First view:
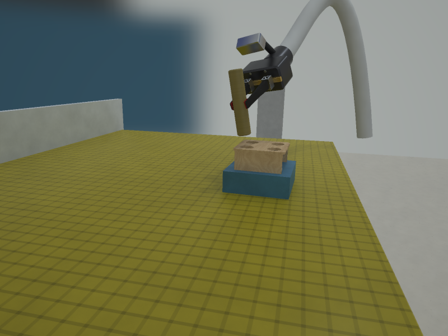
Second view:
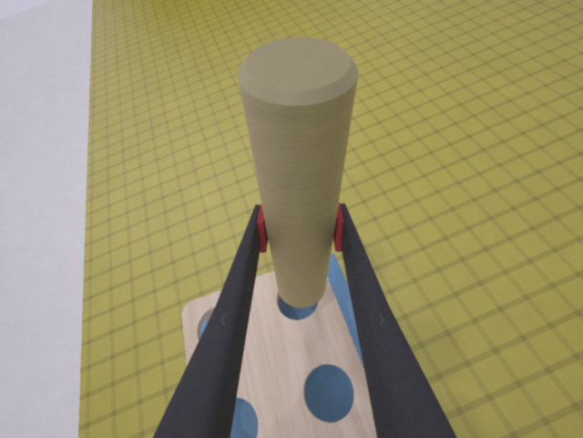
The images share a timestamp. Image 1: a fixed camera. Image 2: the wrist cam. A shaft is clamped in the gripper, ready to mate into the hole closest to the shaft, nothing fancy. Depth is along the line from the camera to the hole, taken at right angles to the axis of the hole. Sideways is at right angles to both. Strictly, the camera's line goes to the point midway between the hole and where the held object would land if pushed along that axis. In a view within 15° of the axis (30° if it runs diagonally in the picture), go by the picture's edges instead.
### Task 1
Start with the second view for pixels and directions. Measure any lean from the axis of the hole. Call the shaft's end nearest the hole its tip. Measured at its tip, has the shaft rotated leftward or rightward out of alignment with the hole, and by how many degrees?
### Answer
Leftward, 10°
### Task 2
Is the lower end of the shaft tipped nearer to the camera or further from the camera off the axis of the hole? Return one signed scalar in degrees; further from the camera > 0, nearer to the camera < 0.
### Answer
0
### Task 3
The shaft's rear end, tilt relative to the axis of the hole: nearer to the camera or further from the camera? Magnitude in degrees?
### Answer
0 degrees
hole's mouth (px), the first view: [246, 147]
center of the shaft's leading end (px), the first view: [244, 134]
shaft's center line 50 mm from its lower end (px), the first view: [240, 109]
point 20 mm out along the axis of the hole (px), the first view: [247, 136]
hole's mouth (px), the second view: [297, 297]
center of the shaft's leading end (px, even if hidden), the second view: [301, 285]
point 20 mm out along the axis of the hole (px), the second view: [291, 288]
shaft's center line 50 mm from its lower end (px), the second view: [300, 238]
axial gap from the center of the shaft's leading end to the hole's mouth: 23 mm
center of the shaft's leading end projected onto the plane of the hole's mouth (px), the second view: [307, 296]
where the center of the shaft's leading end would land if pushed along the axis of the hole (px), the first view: [243, 146]
